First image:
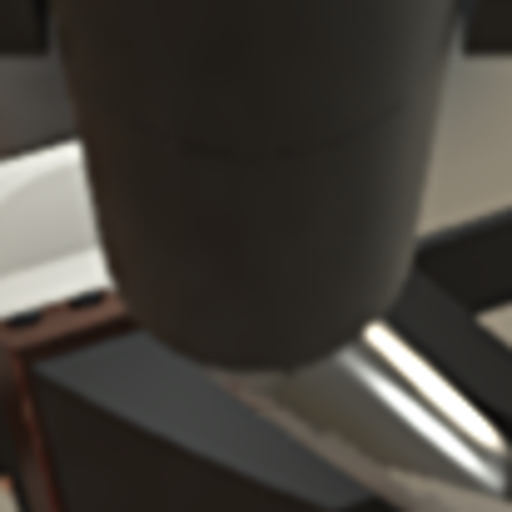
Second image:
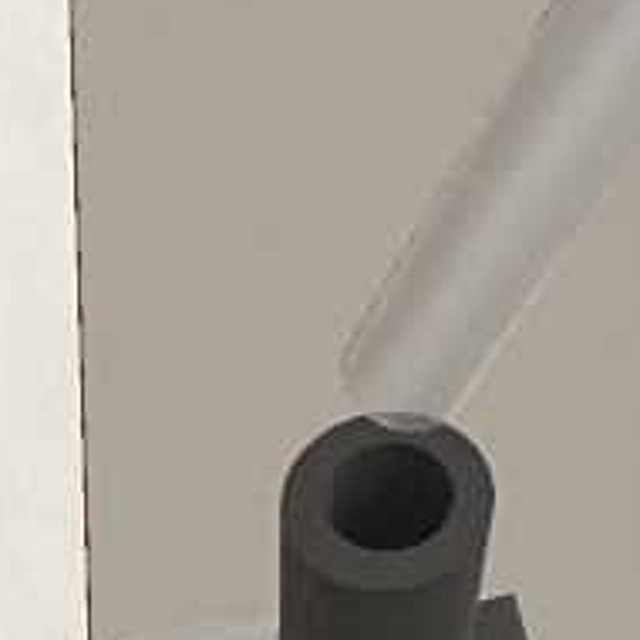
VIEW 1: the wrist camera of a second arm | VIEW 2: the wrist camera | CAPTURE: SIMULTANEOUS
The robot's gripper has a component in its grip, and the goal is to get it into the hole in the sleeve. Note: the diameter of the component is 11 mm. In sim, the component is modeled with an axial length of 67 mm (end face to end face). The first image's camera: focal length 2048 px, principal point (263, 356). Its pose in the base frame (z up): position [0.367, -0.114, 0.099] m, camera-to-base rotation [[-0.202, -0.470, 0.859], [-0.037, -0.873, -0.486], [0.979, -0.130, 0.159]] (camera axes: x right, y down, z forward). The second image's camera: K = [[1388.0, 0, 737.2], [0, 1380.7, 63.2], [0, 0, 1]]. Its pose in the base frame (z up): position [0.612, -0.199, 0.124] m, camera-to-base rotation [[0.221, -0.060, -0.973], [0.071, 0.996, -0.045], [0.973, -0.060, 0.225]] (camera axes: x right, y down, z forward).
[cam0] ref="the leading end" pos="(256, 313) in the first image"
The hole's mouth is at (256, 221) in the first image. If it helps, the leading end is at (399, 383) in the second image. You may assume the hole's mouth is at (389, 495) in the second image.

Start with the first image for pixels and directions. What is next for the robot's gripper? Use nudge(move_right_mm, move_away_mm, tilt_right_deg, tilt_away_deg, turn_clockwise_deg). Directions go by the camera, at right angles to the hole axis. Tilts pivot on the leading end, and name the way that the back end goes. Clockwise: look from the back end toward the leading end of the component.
nudge(0.1, 0.1, -19, -3, 0)
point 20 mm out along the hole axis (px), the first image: (257, 331)
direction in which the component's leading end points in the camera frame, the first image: [-0.32, -0.24, -0.92]
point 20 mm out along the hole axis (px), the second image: (402, 354)
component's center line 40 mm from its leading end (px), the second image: (614, 43)
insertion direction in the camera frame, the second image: [-0.20, 0.78, 0.59]
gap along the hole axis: 16.2 mm
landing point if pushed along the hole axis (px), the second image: (389, 495)
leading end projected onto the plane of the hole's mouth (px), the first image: (255, 222)
